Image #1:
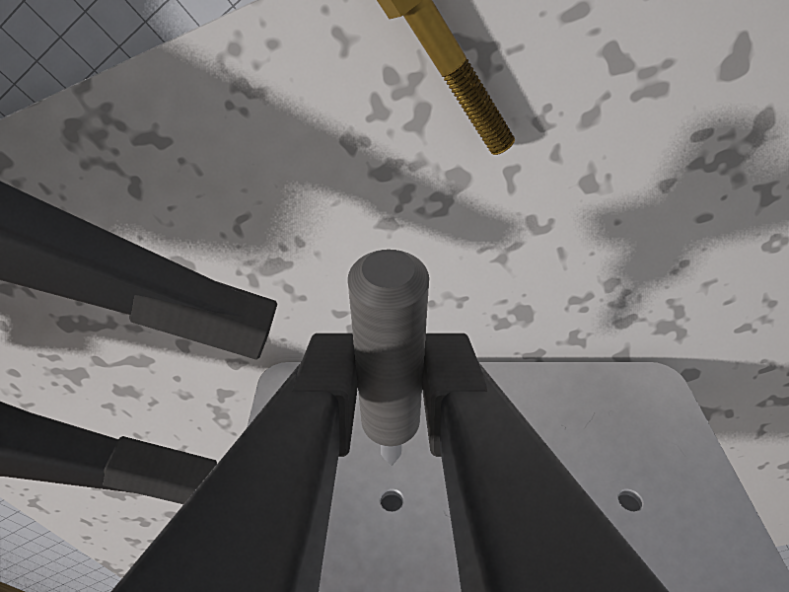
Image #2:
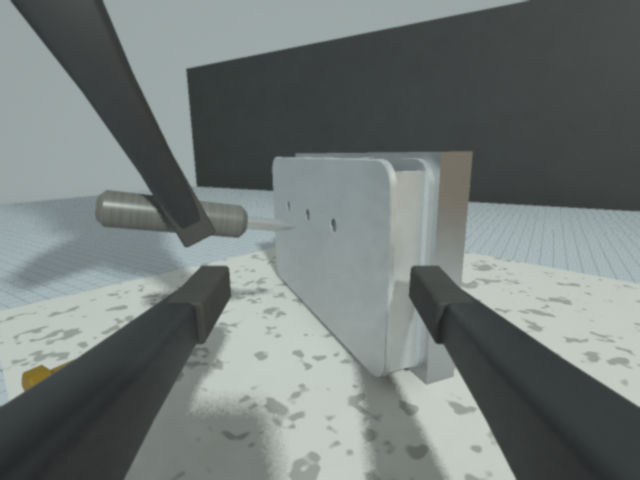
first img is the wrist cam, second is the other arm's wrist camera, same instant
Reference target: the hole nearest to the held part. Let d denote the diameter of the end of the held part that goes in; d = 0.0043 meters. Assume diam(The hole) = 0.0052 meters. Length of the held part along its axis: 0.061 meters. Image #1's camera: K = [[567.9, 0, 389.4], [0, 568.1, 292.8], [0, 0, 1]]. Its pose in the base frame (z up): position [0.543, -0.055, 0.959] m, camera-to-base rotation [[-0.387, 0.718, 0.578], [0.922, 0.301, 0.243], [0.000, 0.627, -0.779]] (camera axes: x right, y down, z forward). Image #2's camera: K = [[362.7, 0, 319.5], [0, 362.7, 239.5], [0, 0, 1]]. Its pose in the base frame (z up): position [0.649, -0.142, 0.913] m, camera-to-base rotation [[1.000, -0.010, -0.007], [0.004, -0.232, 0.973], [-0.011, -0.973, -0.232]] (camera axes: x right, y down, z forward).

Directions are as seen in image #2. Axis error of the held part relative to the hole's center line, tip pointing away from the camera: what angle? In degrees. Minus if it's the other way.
3
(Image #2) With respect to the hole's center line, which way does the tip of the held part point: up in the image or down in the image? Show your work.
Tip at [295, 227]
50 mm back along its center line: [140, 212]
If it were straight, that would be at [141, 241]
The difference has a component of 28.9 px up in the image
At about 3.29 px/mm, that's 28.9 / 3.29 = 8.8 mm
Its rear end leans asin(8.8 / 50) = 10° that way, so its tip points down in the image
Answer: down
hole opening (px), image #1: [391, 500]
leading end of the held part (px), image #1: [391, 464]
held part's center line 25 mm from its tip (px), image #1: [390, 405]
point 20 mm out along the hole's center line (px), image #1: [391, 447]
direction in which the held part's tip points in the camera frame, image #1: [0.01, 0.65, 0.76]
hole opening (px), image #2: [333, 225]
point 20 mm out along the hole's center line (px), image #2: [281, 230]
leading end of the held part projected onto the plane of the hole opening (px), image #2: [333, 223]
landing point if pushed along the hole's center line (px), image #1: [391, 502]
